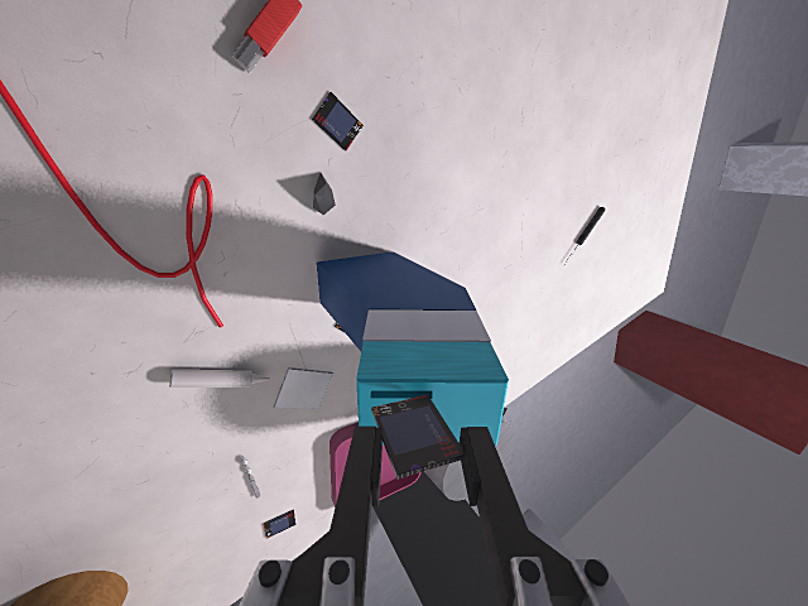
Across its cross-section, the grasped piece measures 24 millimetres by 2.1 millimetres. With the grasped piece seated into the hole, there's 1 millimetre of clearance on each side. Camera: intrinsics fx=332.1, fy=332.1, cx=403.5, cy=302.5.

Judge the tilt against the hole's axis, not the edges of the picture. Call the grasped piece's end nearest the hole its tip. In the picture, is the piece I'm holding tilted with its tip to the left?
Yes
